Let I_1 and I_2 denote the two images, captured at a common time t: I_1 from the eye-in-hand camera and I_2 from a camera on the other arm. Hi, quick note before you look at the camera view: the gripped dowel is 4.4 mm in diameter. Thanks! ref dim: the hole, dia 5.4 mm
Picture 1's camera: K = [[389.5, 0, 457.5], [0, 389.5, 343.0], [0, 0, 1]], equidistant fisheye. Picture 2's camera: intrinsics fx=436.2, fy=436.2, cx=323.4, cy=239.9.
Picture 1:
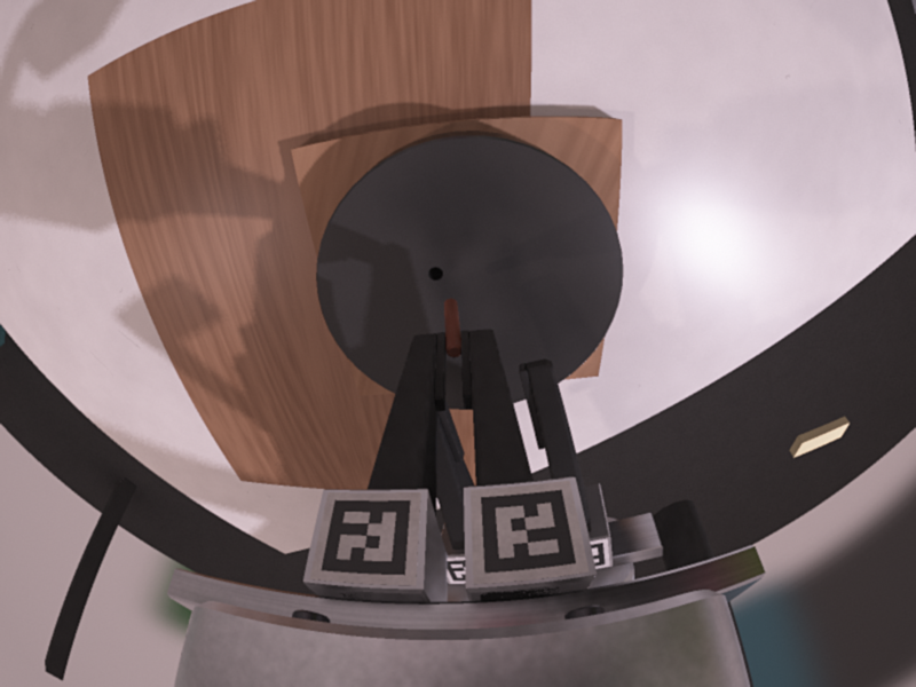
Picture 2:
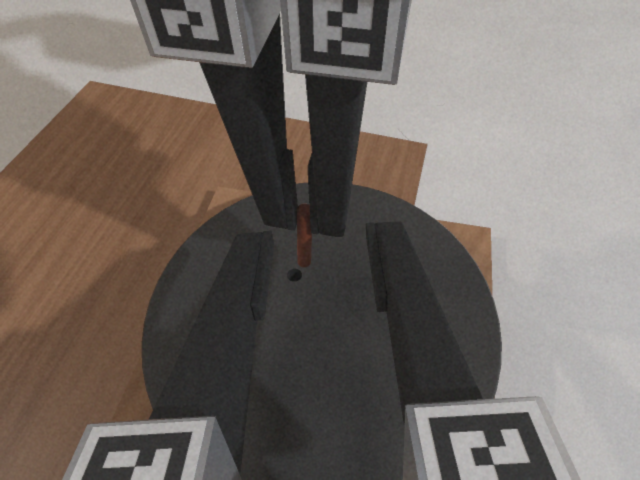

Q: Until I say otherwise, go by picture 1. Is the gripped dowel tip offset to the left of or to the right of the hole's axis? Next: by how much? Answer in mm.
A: right, 5.5 mm
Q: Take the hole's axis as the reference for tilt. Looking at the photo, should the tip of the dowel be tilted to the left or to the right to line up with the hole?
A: To the right.
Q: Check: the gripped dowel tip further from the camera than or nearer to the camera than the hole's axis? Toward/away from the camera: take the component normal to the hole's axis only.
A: further
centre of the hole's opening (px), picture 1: [435, 273]
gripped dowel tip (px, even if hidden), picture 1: [450, 303]
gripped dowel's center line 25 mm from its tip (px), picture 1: [454, 348]
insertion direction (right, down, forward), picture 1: [-0.01, -0.59, 0.81]
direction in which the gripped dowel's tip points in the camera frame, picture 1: [-0.05, -0.57, 0.82]
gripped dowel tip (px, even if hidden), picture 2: [304, 262]
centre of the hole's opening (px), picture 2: [294, 275]
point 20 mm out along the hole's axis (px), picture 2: [290, 242]
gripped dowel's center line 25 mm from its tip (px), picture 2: [304, 212]
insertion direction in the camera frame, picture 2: [0.00, 0.58, 0.82]
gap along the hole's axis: 15.5 mm
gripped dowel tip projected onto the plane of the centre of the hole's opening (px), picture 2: [306, 286]
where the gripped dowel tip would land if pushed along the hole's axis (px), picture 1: [450, 281]
